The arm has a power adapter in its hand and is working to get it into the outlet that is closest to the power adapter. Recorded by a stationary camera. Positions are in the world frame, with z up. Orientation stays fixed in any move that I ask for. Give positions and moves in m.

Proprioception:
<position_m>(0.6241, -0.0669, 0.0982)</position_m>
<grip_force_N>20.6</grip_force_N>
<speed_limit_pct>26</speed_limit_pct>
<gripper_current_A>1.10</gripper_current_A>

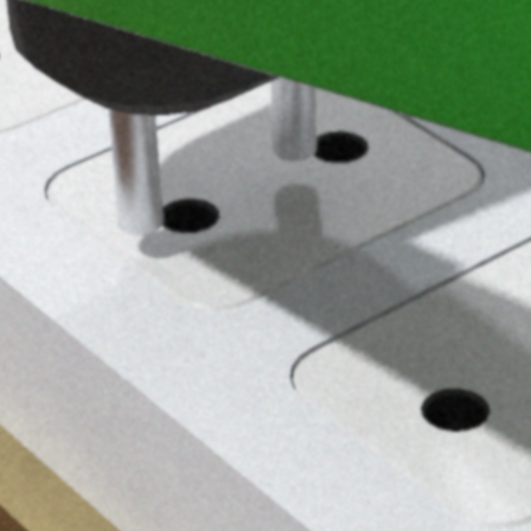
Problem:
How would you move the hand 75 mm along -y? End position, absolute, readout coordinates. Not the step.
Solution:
(0.6241, -0.1419, 0.0982)
